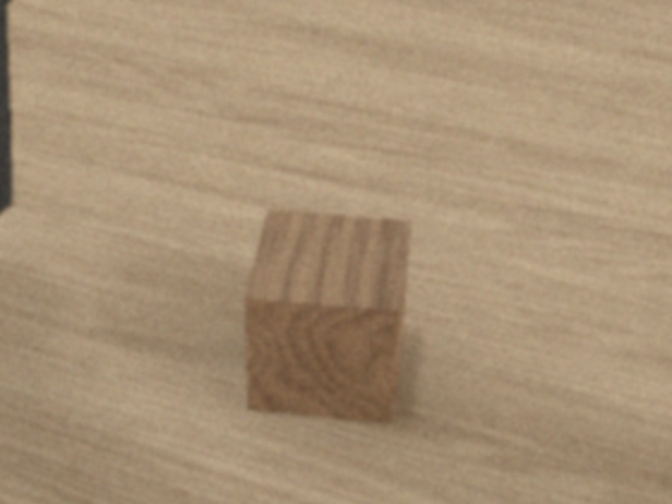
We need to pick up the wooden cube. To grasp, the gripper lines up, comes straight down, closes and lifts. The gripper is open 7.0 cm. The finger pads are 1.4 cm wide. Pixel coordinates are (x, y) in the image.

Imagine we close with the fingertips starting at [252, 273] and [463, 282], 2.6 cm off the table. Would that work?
Yes
